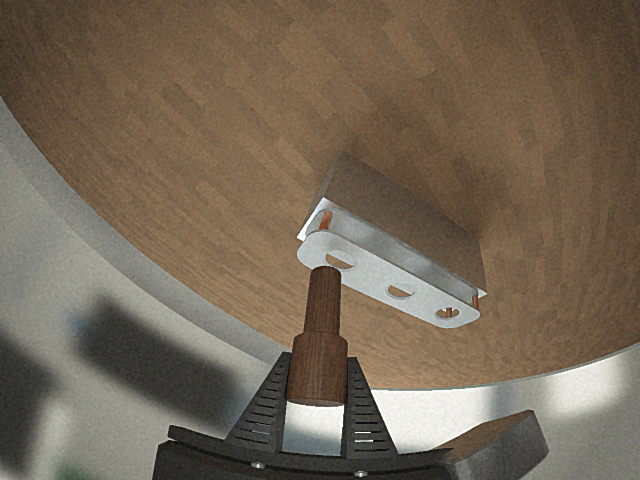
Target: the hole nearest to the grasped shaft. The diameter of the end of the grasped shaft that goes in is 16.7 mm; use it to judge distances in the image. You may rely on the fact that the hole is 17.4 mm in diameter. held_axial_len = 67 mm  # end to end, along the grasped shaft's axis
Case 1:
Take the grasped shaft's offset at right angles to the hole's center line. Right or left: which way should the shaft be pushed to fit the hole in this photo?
It should be pushed to the right.
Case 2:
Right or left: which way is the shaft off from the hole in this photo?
It's off to the left.
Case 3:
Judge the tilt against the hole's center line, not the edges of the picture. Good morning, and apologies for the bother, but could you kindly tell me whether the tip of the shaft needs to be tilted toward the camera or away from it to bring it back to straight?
Toward
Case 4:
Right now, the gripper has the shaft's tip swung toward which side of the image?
Left
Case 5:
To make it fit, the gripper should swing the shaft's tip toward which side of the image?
Right
